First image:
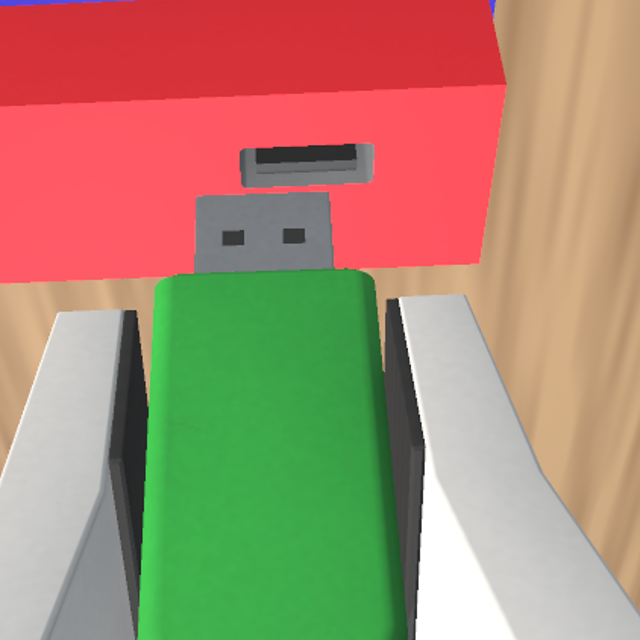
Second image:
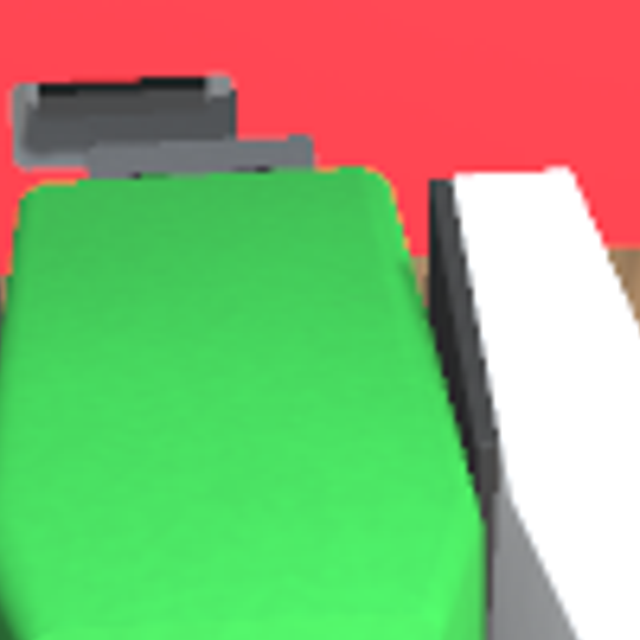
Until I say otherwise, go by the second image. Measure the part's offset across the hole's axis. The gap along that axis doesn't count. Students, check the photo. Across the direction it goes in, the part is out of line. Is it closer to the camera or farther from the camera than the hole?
Farther
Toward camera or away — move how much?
1 mm toward the camera.
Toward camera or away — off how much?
1 mm away from the camera.
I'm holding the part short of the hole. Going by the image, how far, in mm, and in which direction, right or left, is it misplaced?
4 mm, right
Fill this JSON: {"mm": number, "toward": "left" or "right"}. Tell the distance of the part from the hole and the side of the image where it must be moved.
{"mm": 4, "toward": "left"}
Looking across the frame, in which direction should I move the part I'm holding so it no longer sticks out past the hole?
To the left.
